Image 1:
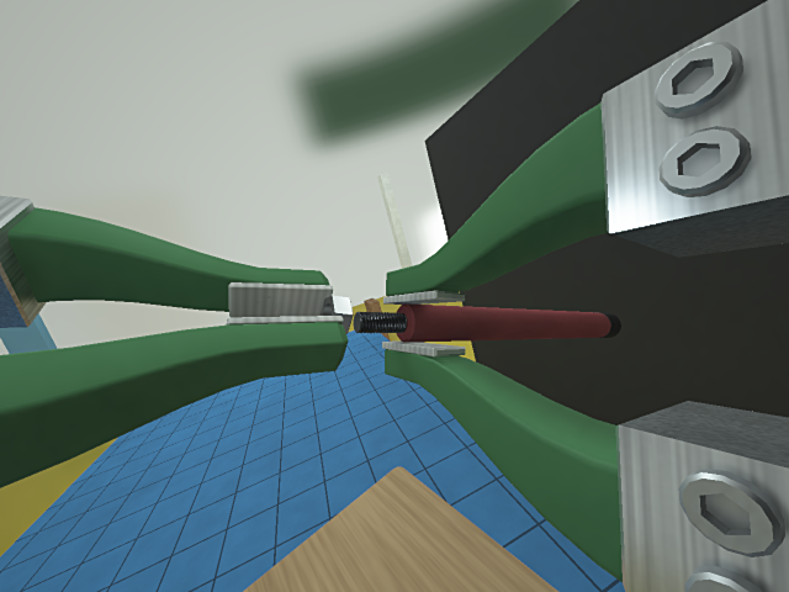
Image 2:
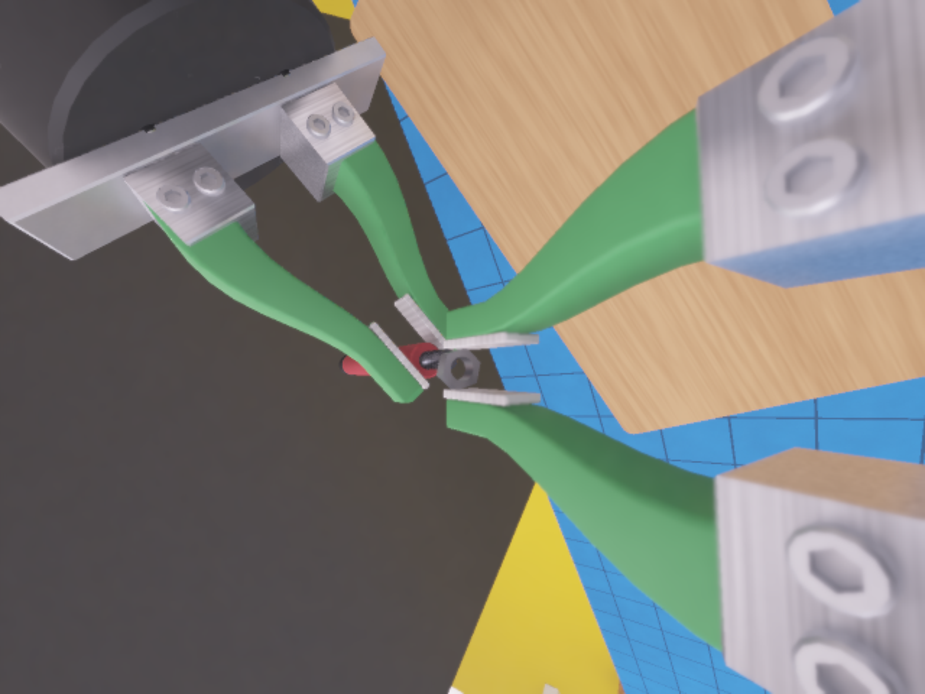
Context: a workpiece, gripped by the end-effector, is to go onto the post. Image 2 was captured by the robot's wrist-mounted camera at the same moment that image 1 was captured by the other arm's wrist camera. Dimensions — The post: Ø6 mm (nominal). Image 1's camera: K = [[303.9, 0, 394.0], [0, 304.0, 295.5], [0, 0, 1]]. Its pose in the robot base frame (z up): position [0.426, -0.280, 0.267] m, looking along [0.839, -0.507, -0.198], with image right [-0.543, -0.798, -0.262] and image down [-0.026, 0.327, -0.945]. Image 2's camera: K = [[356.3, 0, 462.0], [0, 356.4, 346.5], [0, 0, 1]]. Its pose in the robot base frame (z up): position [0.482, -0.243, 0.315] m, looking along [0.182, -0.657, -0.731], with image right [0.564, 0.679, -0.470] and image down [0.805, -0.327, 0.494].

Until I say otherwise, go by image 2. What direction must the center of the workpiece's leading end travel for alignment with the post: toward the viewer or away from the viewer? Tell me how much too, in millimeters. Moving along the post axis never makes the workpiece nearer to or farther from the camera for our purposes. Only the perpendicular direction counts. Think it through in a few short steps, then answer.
Image 2: leading end at (454, 368), post at (448, 359)
Image 1: leading end at (345, 316), post at (356, 322)
Let g be the gap along the axis, d the offset away from image 2's camera, and s the offset downward in image 2
s ≈ 2.7 mm
In image 2 it looks 1.5 mm out along the axis: 0.46 g + 0.89 d - 0.03 s = 1.5
In image 1 it looks 3.2 mm out along the axis: 0.93 g + 0.24 d + 0.28 s = 3.2
Solving: g = 2.5 mm, d = 0.5 mm
Answer: toward, 0.5 mm
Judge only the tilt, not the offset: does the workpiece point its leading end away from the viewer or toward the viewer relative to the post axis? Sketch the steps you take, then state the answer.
If it were straight, the workpiece would be seen about 29° from end-on
It's seen about 22° from end-on
Its tail end leans 29 - 22 = 7° toward the viewer, so its leading end points away from the viewer
Answer: away
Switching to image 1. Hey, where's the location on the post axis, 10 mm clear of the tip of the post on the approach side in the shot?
(319, 322)
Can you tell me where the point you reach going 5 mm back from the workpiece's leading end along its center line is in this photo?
(327, 315)
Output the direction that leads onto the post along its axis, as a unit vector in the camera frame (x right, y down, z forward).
[0.88, 0.05, 0.48]
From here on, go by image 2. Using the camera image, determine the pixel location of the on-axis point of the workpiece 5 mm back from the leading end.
(462, 368)
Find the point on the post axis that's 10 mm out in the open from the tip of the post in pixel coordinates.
(466, 358)
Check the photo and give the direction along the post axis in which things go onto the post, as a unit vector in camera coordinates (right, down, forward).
[-0.50, 0.06, 0.87]
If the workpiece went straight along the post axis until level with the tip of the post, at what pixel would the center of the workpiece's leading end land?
(450, 368)
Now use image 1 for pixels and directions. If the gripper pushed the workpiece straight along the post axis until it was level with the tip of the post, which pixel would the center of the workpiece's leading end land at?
(353, 317)
